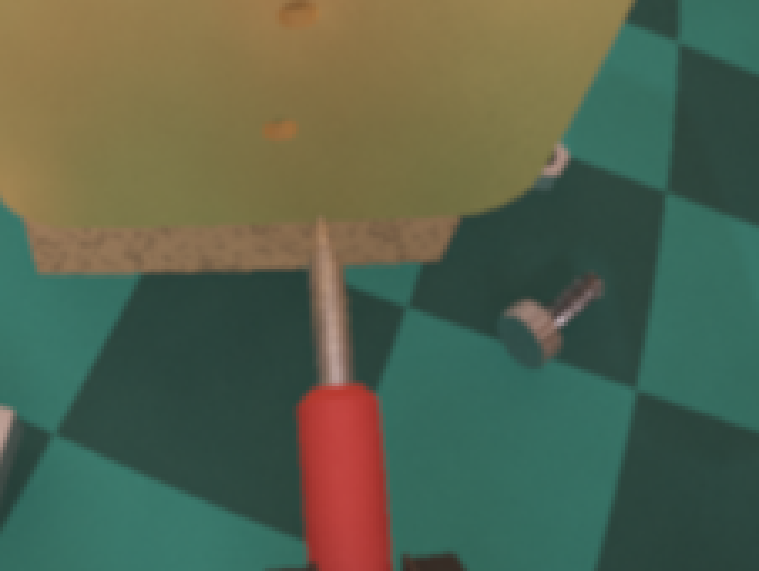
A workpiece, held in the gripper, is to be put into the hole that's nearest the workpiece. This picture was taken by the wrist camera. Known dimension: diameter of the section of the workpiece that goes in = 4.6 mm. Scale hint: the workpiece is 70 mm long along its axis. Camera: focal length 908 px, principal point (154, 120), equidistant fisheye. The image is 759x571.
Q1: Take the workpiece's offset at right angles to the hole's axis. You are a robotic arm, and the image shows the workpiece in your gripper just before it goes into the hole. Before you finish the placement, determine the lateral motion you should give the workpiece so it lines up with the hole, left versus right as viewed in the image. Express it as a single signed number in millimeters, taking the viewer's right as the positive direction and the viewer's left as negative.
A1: -4 mm
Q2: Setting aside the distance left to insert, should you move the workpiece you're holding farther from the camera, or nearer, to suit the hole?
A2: Nearer
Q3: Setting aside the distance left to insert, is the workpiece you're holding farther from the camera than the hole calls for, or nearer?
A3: Farther
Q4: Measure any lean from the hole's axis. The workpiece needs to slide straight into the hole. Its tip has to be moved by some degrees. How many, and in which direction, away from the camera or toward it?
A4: 12 degrees, away from the camera.
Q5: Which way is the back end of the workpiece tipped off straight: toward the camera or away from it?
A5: The back end is tipped away from the camera.
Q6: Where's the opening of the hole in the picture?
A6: (280, 129)
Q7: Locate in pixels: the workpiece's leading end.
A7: (320, 217)
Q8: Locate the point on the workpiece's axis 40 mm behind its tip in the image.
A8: (347, 528)
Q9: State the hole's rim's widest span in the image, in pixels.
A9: 35 px
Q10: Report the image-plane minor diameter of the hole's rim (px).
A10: 21 px
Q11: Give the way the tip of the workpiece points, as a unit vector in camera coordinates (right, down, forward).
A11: [-0.04, -0.91, 0.42]
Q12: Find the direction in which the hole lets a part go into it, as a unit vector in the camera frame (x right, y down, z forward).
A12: [-0.02, -0.80, 0.60]
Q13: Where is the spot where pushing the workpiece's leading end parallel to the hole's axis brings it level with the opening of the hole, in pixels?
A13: (308, 132)
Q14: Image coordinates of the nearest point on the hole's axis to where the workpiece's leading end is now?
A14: (290, 215)
